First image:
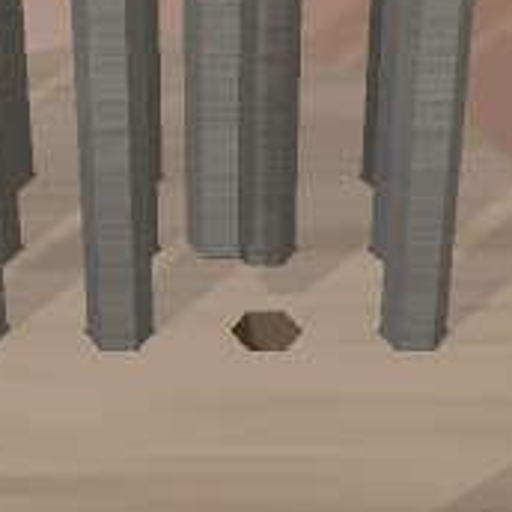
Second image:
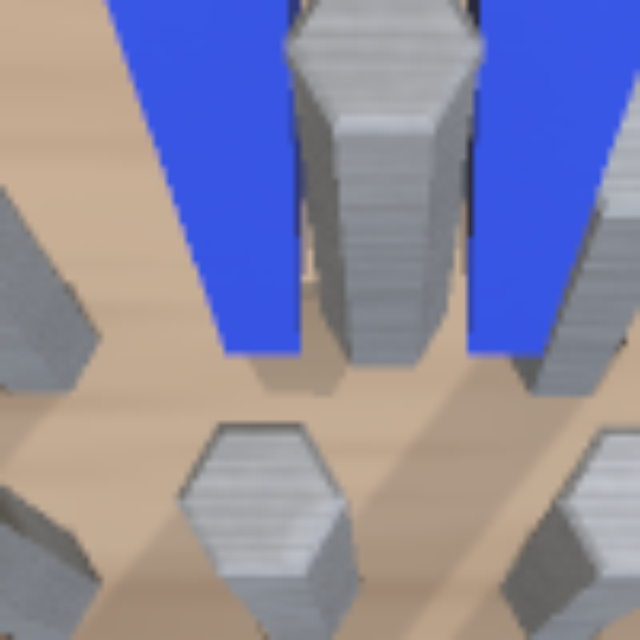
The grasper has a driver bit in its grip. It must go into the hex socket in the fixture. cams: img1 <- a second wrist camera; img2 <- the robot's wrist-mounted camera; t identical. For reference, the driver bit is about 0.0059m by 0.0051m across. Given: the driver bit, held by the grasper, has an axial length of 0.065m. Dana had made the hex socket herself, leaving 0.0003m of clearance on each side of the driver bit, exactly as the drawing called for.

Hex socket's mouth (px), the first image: (266, 330)
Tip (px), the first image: (220, 242)
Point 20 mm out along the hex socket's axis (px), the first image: (270, 142)
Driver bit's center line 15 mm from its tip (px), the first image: (220, 94)
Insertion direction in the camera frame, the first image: [0.00, 0.86, 0.50]
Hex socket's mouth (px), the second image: (300, 338)
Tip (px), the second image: (384, 314)
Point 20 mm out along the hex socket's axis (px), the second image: (290, 284)
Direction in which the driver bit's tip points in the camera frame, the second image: [0.00, -0.04, 1.00]
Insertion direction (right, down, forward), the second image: [0.00, -0.04, 1.00]
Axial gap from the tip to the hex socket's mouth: 9.7 mm
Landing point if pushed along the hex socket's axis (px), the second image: (384, 338)
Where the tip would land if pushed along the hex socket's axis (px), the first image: (220, 330)

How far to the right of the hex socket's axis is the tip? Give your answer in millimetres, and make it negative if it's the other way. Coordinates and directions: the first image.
-4.1

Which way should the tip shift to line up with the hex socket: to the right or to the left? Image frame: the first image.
Right

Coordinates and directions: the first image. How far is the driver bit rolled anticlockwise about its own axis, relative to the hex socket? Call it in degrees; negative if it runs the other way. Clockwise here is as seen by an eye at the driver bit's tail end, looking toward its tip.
0

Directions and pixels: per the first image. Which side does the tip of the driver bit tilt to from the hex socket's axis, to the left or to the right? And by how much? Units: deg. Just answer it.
0 degrees

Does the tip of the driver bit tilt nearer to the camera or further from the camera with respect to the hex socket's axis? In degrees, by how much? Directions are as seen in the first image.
0 degrees
